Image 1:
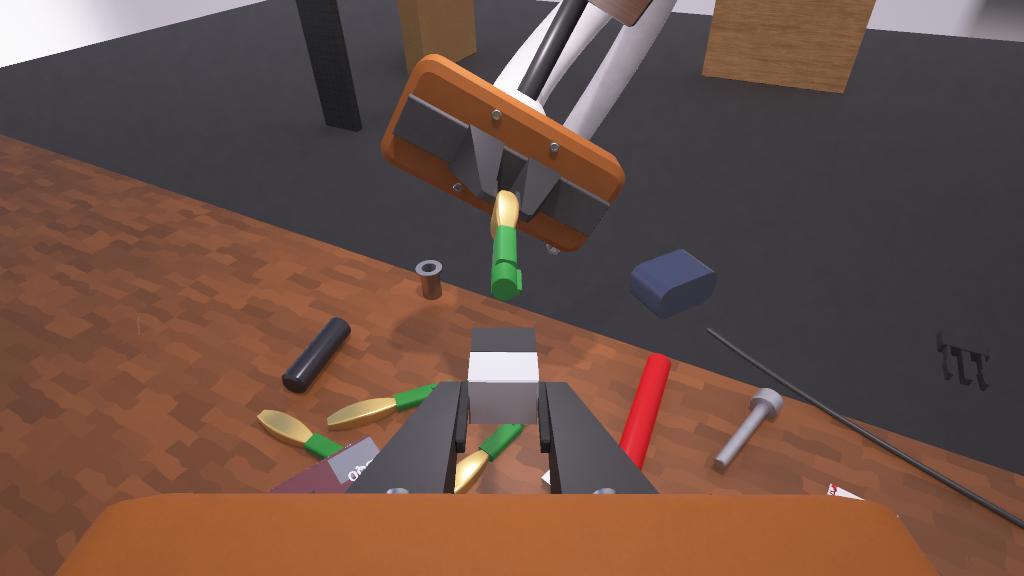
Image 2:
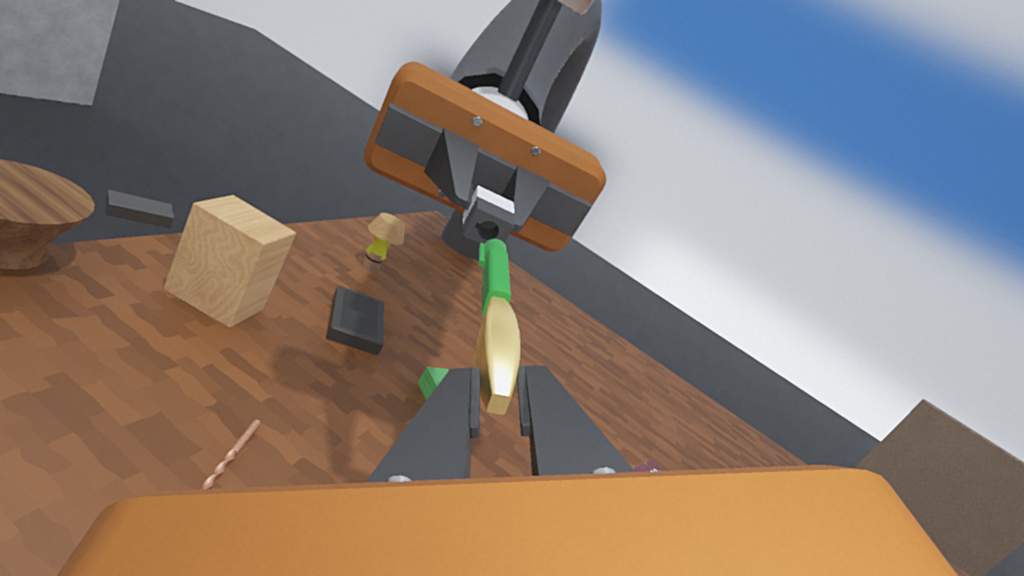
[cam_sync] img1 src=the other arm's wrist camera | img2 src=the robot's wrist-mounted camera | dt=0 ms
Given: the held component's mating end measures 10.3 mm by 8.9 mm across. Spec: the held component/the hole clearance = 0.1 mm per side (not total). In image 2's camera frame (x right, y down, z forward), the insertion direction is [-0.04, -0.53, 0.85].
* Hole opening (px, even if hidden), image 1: (503, 347)
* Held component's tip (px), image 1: (504, 289)
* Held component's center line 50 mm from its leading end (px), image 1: (504, 227)
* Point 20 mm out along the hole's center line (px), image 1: (503, 310)
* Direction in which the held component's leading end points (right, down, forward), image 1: [0.01, 0.51, -0.86]
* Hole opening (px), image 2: (488, 230)
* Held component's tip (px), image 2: (494, 248)
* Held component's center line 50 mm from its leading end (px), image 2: (496, 326)
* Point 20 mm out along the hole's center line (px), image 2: (488, 253)
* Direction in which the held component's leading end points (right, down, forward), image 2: [-0.04, -0.53, 0.85]
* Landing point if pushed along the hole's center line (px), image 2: (493, 220)
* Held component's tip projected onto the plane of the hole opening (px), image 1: (503, 333)
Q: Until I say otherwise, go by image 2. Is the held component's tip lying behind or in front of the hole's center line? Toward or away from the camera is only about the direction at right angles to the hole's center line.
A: In front
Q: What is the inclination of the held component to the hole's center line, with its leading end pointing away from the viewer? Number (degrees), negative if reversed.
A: 0
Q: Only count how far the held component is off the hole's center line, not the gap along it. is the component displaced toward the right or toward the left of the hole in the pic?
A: toward the right
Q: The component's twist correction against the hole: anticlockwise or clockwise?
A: The twist correction is clockwise.
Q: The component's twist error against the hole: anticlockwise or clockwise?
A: The twist error is anticlockwise.
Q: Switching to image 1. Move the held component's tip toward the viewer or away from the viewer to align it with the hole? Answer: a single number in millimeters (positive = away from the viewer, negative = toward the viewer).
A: 5.1
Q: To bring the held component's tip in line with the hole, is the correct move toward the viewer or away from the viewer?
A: Away
